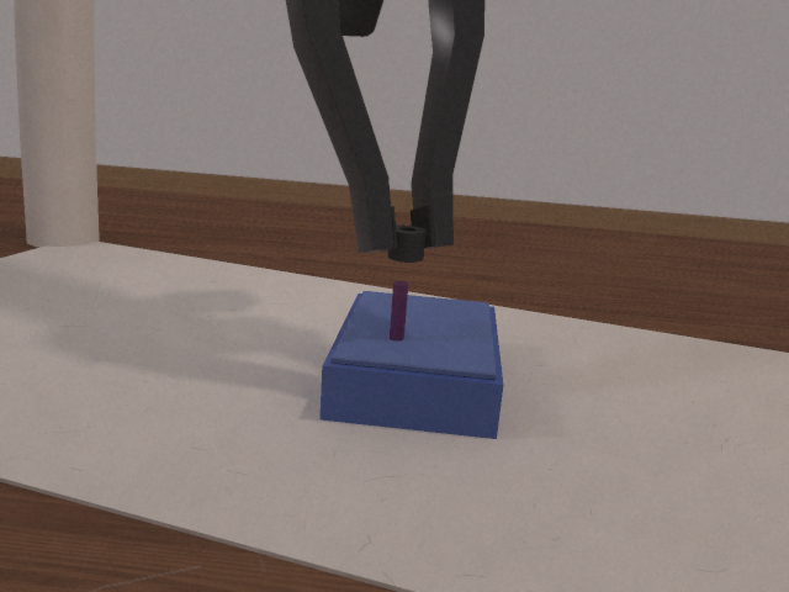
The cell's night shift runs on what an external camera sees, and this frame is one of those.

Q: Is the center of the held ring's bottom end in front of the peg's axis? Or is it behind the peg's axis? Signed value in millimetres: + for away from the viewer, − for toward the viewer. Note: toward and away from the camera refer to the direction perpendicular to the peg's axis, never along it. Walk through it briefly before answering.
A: Leading end at (405, 258), peg at (400, 283)
Gap along the axis ≈ 9.7 mm
Pushed straight on, it lands at (403, 280)
Its miss has a component of 3.0 px away from the viewer
Scale that way ≈ 0.66 px/mm
Offset = 3.0 / 0.66 = 4.5 mm
Answer: +4.5
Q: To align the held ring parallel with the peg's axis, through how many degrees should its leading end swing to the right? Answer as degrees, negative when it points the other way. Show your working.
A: Leading end at (405, 258)
10 mm back along its center line: (407, 234)
If it were straight, that would be at (407, 234)
The difference has a component of 0.0 px to the left
At about 2.43 px/mm, that's 0.0 / 2.43 = 0.0 mm
Its tail end leans asin(0.0 / 10) = 0° that way
Answer: 0
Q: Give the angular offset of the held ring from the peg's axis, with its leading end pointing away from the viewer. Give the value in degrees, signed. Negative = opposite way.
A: 0
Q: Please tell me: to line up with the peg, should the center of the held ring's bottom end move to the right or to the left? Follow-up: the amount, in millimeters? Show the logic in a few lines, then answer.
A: Leading end at (405, 258), peg at (400, 283)
Gap along the axis ≈ 9.7 mm
Pushed straight on, it lands at (403, 280)
Its miss has a component of 2.5 px to the right
Scale that way ≈ 2.4 px/mm
Offset = 2.5 / 2.4 = 1.0 mm
Answer: 1.0 mm left
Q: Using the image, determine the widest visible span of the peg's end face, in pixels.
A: 15
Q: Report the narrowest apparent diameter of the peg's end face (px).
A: 4
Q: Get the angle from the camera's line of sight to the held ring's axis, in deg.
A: 76
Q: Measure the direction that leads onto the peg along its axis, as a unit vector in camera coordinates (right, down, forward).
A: [-0.07, 0.95, 0.30]
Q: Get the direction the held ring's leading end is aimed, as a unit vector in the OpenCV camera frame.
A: [-0.07, 0.95, 0.30]
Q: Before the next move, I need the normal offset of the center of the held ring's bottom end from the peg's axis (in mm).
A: 4.6
